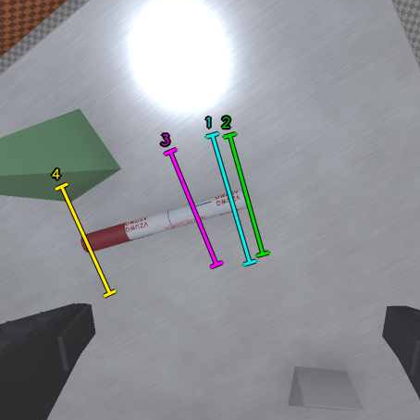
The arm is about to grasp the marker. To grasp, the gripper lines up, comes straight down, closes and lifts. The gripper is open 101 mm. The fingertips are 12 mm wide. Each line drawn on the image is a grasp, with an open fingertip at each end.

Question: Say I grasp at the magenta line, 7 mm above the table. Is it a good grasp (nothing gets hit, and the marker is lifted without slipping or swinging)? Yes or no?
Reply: Yes
